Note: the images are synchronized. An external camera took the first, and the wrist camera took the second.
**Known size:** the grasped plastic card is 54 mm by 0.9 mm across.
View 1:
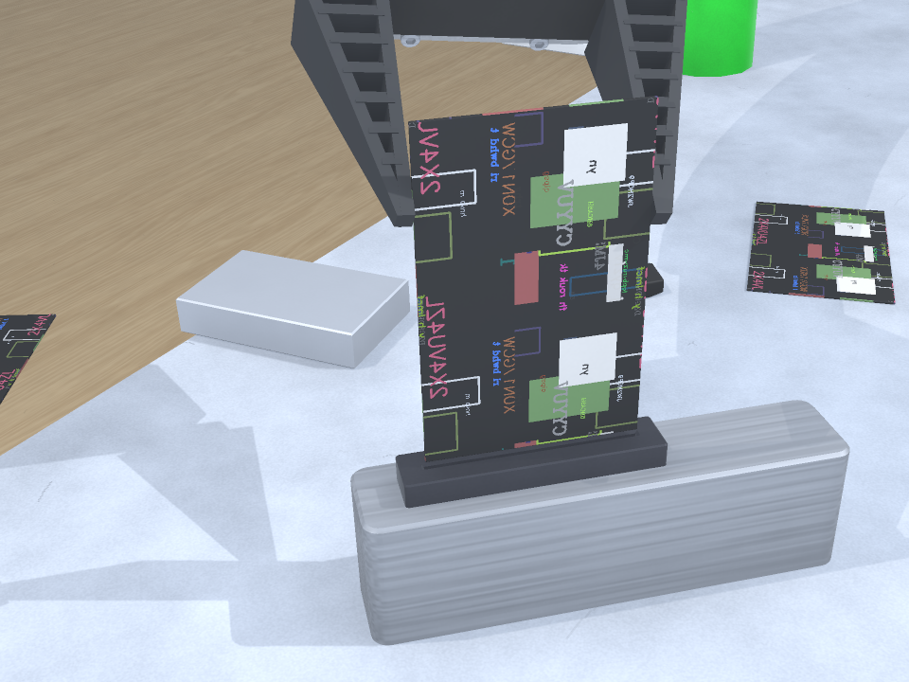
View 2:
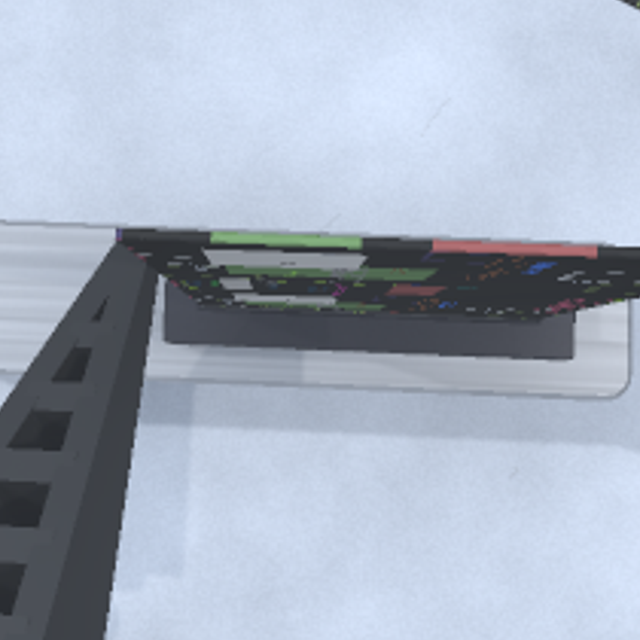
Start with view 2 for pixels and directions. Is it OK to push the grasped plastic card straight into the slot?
Yes. It's lined up and straight, so guide it straight in.
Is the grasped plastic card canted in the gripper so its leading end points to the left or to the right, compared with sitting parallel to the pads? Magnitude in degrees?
left, 7°
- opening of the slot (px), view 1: (531,449)
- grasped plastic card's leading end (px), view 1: (532,444)
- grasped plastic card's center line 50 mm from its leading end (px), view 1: (534,263)
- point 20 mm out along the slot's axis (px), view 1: (532,380)
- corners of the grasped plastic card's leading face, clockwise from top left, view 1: (430,459), (630,428), (631,430), (431,461)
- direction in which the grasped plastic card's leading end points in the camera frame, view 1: [0.03, 0.86, 0.51]
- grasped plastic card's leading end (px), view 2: (368,309)
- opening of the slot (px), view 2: (368,310)
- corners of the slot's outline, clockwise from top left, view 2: (207,299), (531,312), (531,320), (206,307)
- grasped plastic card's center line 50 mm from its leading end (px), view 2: (402,283)
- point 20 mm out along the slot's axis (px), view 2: (379,302)
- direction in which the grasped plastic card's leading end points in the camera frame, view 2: [0.04, 0.12, 0.99]
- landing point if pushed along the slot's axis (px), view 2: (367,309)
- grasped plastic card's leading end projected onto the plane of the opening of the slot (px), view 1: (532,449)
